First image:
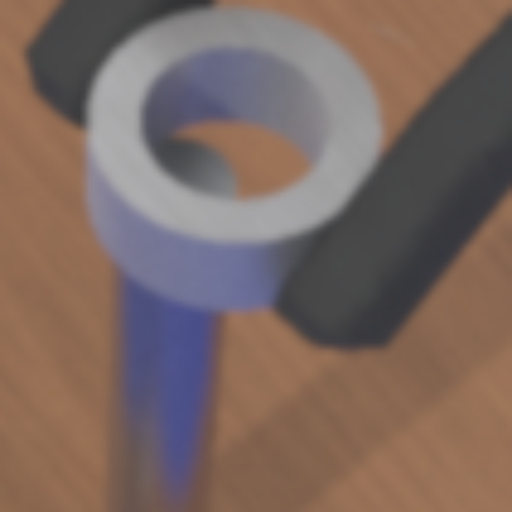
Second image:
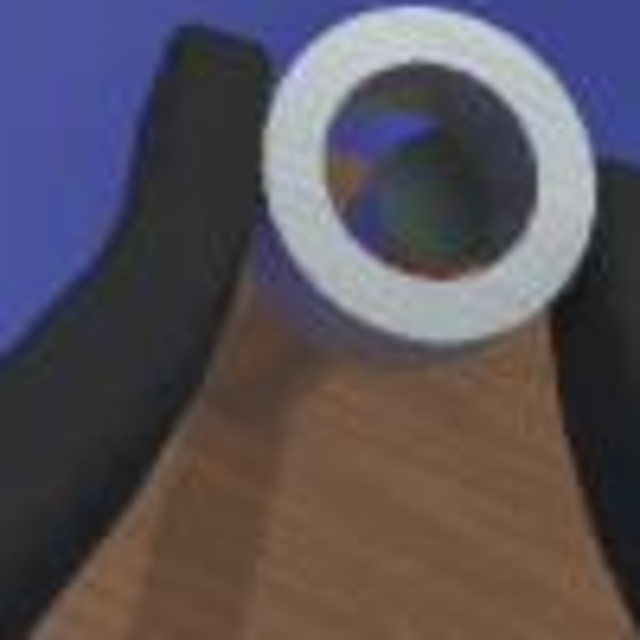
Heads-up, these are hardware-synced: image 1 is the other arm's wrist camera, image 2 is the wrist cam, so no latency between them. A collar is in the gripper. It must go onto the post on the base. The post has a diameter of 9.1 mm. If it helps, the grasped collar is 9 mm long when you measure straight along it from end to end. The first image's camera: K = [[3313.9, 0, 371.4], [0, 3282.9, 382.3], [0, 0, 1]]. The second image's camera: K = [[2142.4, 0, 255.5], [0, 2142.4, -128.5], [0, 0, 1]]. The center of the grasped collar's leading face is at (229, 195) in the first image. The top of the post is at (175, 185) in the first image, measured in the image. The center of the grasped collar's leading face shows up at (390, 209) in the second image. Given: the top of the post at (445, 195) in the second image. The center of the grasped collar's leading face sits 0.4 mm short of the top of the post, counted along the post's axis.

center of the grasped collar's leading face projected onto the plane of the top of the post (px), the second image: (388, 211)

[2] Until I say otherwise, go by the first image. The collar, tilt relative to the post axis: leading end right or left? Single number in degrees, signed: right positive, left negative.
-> 0
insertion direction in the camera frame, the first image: [-0.08, 0.52, 0.85]
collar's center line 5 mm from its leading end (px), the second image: (412, 188)

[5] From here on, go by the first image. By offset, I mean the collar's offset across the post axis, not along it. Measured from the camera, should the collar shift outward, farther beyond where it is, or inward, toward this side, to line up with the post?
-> Outward

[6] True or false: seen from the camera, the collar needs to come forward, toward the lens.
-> False
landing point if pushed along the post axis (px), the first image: (228, 198)
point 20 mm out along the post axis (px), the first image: (184, 19)
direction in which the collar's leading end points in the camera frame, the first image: [-0.08, 0.52, 0.85]
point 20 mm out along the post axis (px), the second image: (550, 99)
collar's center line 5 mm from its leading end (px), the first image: (232, 156)
